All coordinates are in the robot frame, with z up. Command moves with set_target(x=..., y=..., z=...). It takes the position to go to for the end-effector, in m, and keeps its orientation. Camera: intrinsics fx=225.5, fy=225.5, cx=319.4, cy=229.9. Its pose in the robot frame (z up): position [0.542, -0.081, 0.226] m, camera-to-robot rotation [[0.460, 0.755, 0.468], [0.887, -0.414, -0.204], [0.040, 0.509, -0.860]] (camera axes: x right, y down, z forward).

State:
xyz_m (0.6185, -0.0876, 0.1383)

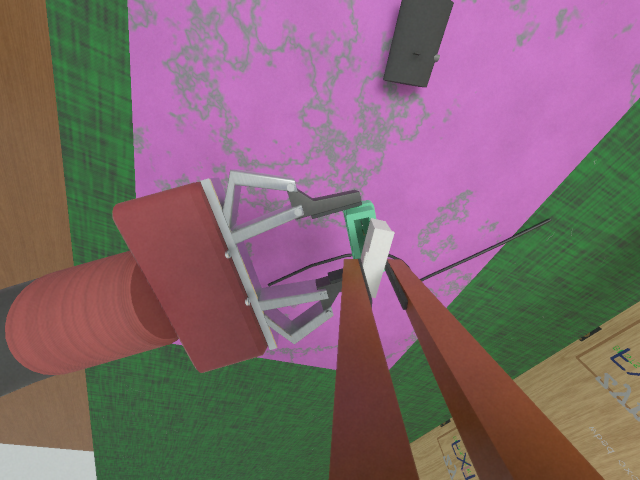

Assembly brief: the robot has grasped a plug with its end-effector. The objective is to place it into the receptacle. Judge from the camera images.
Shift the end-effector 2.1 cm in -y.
set_target(x=0.6185, y=-0.1086, z=0.1383)
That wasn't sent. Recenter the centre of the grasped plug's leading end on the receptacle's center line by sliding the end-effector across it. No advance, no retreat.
set_target(x=0.6179, y=-0.0899, z=0.1382)
